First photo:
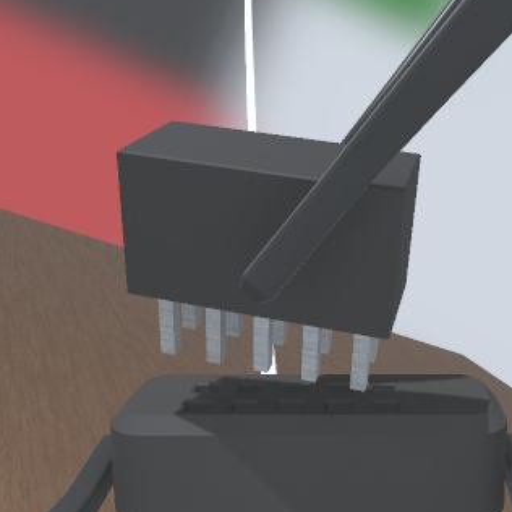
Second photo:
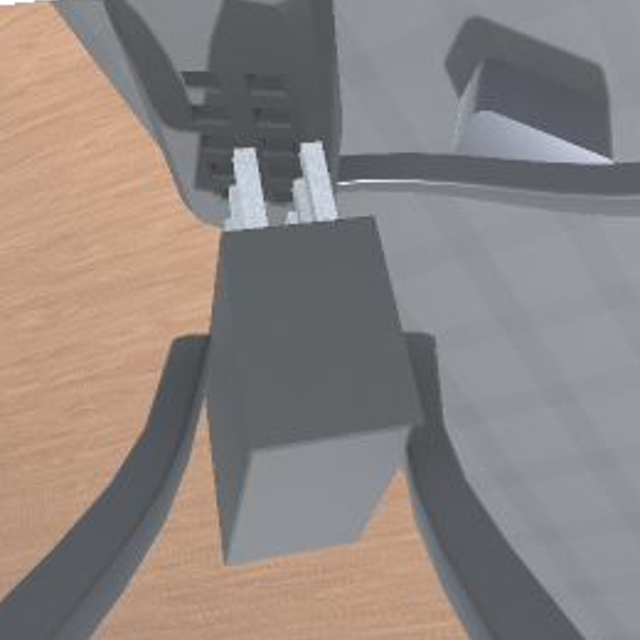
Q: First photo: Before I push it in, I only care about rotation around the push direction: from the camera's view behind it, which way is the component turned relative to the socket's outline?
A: Clockwise
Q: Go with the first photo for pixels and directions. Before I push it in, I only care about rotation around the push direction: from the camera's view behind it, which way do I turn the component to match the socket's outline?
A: Counterclockwise
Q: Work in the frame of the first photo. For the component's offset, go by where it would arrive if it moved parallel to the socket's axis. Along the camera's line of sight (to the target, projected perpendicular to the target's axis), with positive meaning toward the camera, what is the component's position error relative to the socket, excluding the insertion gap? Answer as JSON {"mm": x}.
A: {"mm": 2.7}
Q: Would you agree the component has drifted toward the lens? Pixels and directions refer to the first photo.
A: Yes
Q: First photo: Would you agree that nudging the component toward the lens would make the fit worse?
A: Yes
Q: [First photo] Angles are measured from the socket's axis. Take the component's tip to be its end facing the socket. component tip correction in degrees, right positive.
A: 2
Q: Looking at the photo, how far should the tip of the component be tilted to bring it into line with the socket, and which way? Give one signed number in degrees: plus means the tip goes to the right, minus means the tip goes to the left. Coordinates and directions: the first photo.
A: 2°
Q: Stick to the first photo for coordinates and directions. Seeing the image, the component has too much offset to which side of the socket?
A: The left
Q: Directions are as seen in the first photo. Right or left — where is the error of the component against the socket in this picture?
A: Left
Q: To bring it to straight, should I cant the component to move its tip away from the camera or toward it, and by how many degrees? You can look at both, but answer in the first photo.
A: Tip toward the camera, 16°
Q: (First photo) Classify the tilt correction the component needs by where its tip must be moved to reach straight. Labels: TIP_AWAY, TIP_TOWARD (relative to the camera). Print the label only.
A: TIP_TOWARD
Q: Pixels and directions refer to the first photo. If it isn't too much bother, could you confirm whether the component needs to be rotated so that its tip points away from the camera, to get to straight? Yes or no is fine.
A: No
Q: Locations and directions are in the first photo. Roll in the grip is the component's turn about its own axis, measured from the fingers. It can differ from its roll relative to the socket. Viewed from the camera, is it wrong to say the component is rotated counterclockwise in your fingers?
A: Yes
